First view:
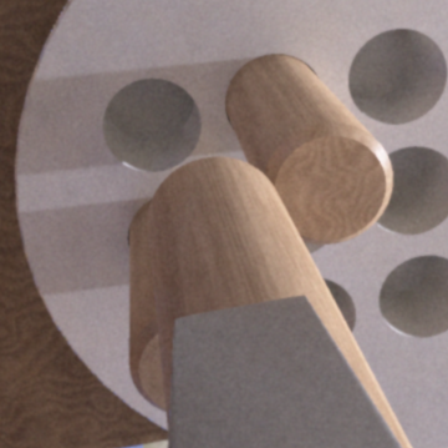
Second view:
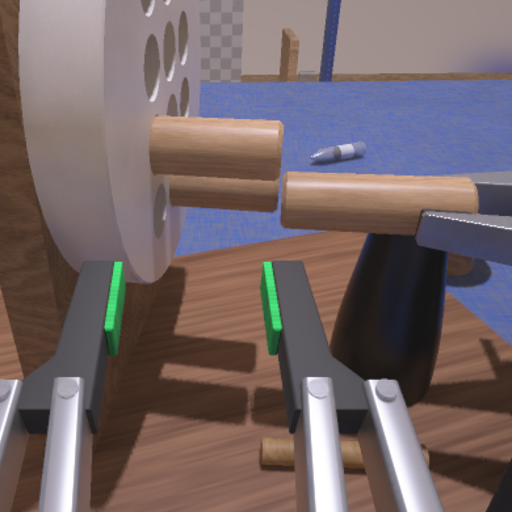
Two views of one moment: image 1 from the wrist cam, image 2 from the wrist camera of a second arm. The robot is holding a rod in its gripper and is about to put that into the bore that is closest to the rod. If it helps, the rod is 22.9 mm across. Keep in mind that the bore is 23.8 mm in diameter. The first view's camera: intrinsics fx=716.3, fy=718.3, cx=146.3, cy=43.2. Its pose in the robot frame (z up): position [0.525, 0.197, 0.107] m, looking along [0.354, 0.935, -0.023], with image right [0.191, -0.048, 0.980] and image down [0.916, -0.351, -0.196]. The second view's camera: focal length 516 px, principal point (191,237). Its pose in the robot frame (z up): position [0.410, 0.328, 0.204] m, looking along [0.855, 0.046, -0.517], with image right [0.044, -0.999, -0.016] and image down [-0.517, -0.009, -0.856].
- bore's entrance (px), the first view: (152,125)
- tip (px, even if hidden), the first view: (213,215)
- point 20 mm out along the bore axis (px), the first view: (154,157)
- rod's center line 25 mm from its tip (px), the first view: (238,298)
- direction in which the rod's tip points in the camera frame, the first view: [-0.05, -0.22, 0.97]
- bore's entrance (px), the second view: (160,211)
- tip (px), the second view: (281,199)
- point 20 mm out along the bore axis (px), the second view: (206,214)
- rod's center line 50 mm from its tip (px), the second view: (412,205)
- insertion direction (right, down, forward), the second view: [-0.98, -0.08, 0.16]
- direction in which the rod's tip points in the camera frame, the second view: [-0.98, -0.06, 0.17]
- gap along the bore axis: 51 mm
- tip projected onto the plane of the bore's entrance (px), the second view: (159,191)
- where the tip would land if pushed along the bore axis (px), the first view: (189,118)

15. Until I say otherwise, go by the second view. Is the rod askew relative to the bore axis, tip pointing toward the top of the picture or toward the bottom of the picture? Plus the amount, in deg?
down, 1 degree

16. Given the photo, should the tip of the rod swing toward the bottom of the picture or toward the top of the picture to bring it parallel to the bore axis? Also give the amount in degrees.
up, 1 degree

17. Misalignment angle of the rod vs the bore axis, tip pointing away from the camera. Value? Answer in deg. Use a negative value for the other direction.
+1

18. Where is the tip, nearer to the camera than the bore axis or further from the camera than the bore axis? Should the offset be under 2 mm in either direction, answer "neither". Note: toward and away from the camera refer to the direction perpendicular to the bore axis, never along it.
nearer

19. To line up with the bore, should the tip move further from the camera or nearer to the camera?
further

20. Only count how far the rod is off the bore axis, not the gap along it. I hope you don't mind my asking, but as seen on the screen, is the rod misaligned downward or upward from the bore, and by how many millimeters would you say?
Upward, 8 mm

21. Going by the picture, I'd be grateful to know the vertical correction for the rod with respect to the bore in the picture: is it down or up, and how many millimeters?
Down, 8 mm
